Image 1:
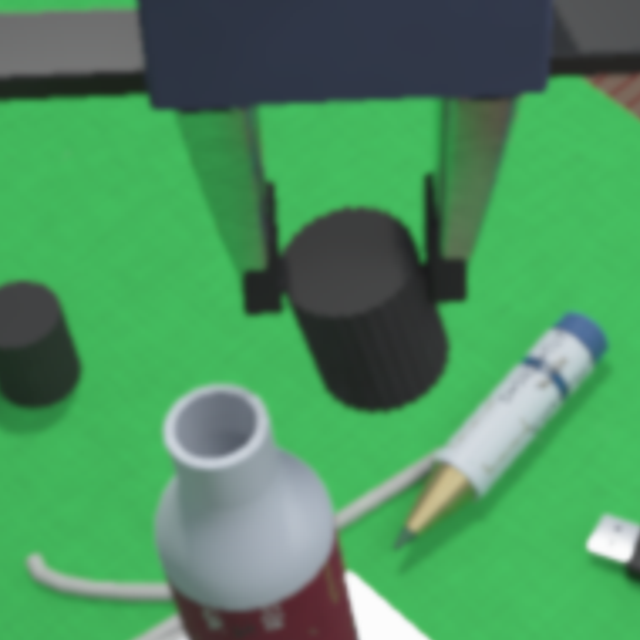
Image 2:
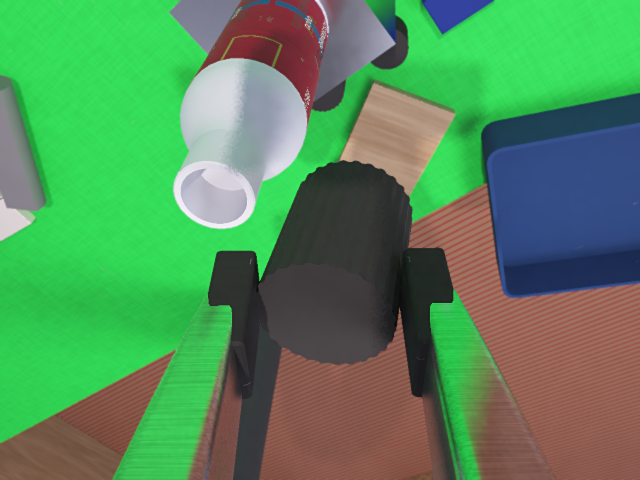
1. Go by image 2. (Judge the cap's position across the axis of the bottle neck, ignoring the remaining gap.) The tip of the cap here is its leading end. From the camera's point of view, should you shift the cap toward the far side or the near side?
The far side

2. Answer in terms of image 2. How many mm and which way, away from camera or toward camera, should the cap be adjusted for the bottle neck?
12.4 mm away from the camera.

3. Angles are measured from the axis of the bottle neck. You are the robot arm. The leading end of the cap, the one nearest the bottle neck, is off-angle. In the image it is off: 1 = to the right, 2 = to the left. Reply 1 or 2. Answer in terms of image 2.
1

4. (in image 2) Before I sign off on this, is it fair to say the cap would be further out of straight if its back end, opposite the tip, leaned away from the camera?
Yes

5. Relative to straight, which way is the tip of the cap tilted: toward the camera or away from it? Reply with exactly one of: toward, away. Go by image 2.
toward

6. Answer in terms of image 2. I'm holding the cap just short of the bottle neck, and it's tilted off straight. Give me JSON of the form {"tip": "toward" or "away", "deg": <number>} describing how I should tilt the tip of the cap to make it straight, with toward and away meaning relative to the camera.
{"tip": "away", "deg": 2}

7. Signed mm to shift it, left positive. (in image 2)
30.5 mm

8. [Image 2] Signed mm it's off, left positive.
-30.5 mm
